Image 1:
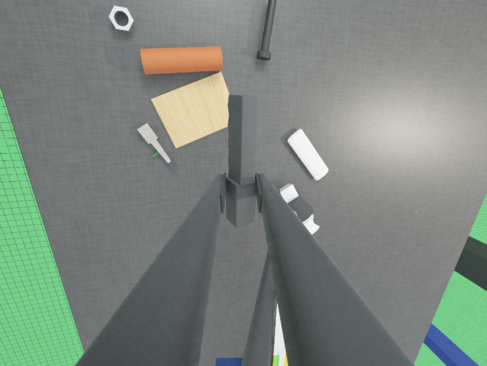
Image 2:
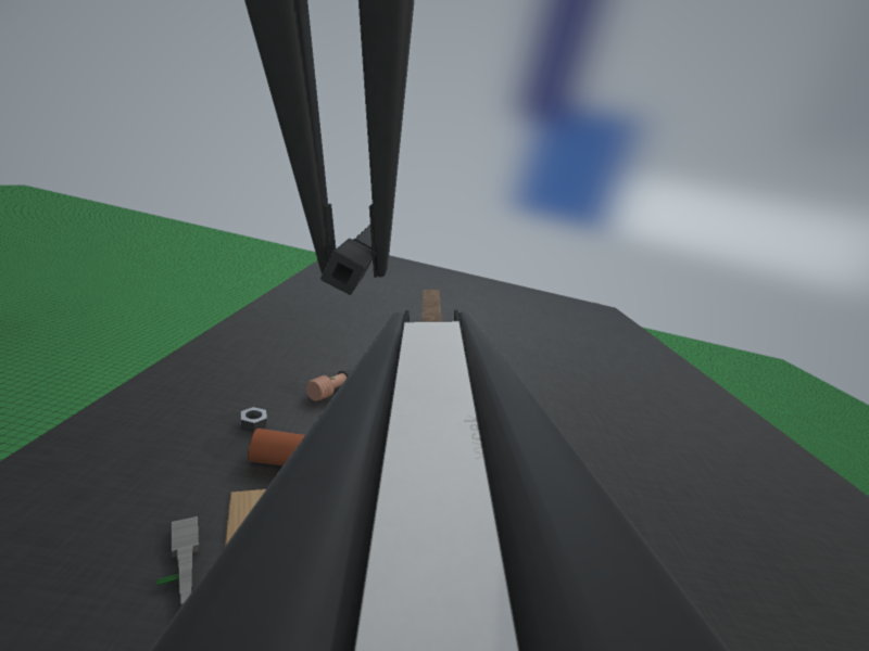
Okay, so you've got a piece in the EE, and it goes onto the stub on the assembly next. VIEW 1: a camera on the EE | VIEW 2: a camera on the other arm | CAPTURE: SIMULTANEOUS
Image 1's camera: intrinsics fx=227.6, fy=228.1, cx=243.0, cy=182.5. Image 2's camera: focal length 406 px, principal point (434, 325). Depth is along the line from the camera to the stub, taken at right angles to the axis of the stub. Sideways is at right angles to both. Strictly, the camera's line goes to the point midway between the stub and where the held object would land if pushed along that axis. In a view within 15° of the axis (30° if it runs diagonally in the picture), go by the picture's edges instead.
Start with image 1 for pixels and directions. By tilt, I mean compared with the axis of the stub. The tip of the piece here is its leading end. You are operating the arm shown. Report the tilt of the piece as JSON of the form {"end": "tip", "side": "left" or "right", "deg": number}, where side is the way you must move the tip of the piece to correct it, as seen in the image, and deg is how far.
{"end": "tip", "side": "right", "deg": 2}
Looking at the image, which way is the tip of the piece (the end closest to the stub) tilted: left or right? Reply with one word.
left
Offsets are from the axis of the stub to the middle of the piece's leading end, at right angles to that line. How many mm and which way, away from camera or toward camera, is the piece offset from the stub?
11.2 mm toward the camera.
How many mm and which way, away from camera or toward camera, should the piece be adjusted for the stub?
11.2 mm away from the camera.
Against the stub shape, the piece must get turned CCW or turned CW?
CW
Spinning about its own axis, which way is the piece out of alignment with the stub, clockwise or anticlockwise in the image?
It's out anticlockwise.
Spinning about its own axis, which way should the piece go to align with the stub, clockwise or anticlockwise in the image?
It should go clockwise.
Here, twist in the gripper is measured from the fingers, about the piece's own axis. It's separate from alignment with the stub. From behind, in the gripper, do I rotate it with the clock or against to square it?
with
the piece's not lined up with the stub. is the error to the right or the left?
to the left
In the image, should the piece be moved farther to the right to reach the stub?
Yes
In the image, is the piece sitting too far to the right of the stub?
No
